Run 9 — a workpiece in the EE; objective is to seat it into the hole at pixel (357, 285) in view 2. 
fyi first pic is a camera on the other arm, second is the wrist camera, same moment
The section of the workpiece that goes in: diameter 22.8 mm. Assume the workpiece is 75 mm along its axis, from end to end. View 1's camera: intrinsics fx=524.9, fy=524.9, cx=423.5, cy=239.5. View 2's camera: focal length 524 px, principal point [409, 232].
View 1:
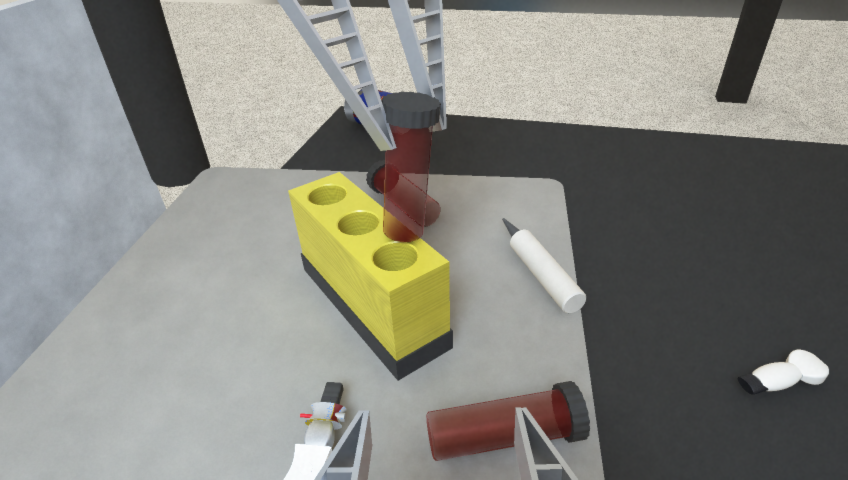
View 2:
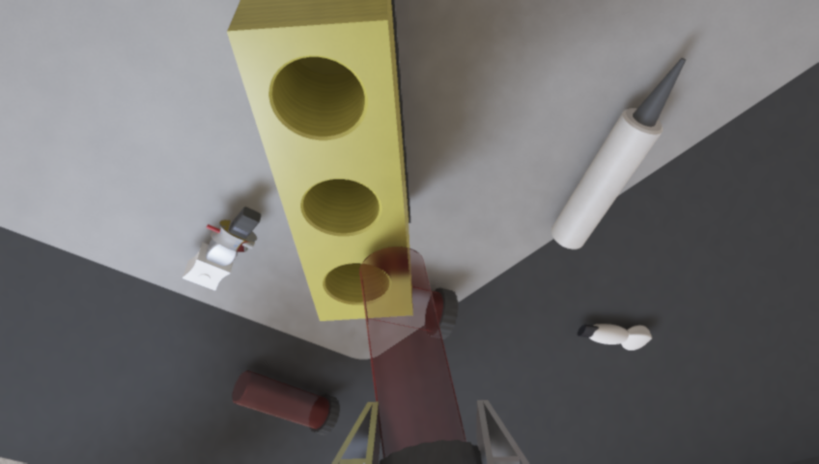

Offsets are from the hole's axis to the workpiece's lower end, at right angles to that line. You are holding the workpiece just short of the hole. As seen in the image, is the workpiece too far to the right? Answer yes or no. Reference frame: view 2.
Yes
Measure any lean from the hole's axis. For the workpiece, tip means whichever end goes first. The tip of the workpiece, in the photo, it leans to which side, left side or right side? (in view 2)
left
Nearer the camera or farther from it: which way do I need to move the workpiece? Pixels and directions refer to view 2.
Farther from it.
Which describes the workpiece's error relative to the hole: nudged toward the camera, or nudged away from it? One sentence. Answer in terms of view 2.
It's nudged toward the camera.
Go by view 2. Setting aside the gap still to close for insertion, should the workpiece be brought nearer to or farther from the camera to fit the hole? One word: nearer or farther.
farther
